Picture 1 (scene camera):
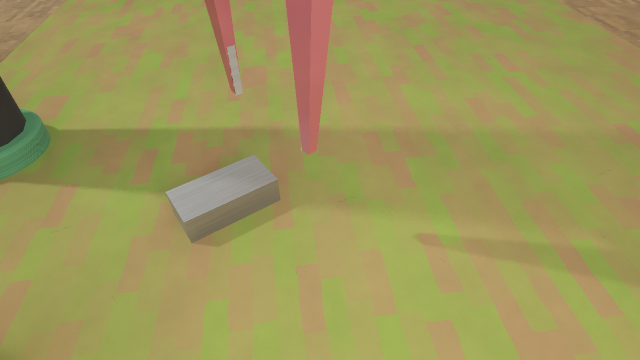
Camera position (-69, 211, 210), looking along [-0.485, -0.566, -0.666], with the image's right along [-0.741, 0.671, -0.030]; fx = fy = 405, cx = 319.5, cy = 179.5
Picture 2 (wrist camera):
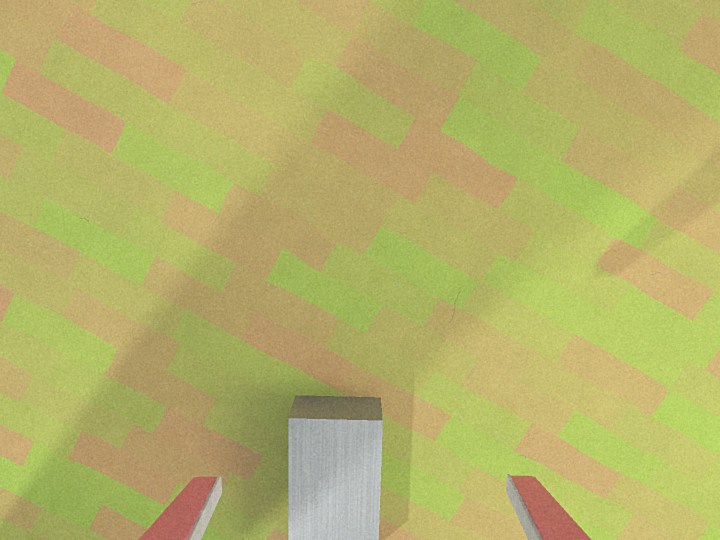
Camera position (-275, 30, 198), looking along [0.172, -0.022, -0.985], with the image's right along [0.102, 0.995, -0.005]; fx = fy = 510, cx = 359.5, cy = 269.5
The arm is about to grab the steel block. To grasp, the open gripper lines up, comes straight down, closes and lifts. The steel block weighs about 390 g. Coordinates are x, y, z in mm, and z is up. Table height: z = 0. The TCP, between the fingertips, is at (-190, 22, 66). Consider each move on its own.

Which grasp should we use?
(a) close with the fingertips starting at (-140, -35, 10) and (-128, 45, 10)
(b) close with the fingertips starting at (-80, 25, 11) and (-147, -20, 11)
(a)

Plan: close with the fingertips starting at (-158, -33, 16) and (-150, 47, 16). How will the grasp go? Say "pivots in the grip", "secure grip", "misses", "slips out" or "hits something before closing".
secure grip

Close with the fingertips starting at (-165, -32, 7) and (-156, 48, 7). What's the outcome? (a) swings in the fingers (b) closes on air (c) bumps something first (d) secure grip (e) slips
d

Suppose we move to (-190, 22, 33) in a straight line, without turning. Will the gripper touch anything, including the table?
No.

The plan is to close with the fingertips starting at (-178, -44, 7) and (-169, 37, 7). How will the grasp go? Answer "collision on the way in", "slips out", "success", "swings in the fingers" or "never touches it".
success

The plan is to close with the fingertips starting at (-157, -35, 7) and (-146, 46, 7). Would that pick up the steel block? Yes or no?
Yes
